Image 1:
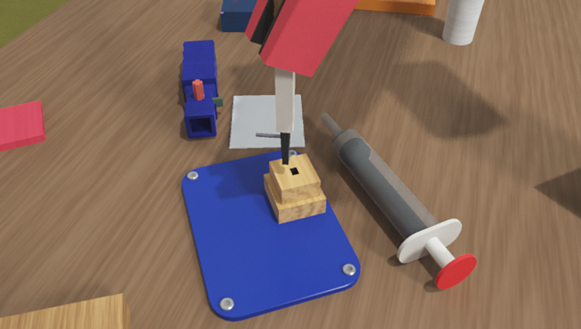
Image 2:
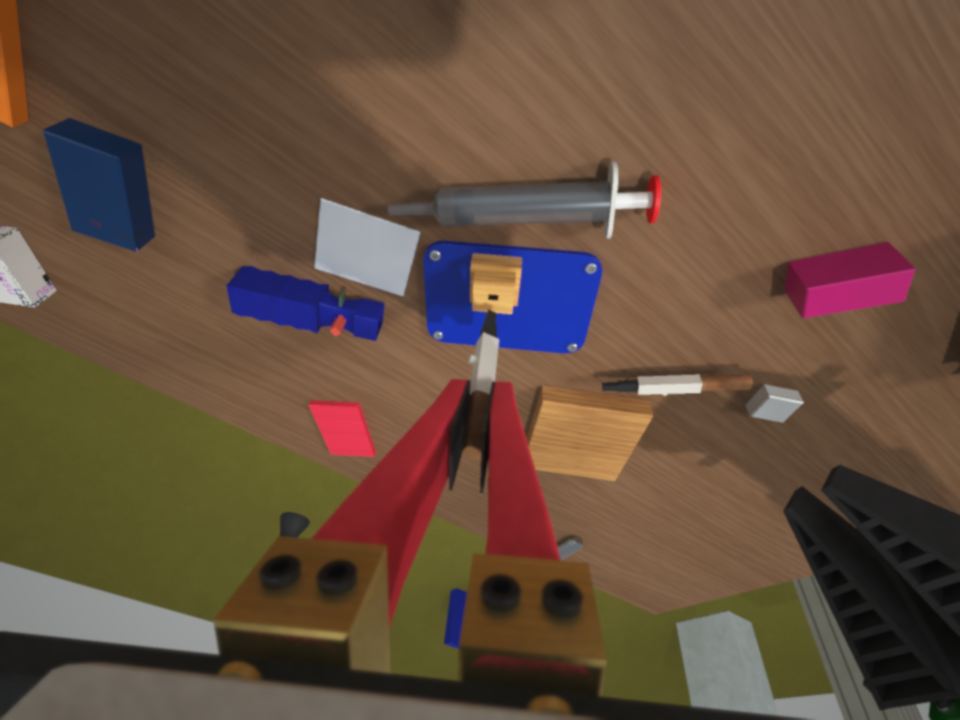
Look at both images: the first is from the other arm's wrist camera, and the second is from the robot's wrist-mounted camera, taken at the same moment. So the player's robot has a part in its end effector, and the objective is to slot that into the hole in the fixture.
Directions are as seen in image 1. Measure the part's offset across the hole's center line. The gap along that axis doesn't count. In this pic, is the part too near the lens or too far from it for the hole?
Too near

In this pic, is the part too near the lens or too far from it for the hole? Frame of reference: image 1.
Too near

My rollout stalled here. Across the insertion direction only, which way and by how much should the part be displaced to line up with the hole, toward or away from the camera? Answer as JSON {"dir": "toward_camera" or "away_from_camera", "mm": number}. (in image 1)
{"dir": "away_from_camera", "mm": 1}

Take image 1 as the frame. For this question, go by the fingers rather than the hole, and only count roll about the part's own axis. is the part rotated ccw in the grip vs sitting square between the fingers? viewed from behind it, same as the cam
no

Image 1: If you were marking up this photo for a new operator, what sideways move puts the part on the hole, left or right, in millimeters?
Right, 3 mm

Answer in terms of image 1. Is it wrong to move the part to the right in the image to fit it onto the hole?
No

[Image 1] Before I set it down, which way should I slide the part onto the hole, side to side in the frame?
Right

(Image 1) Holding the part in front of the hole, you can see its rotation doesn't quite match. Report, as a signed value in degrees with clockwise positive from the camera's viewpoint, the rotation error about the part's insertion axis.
+24 degrees
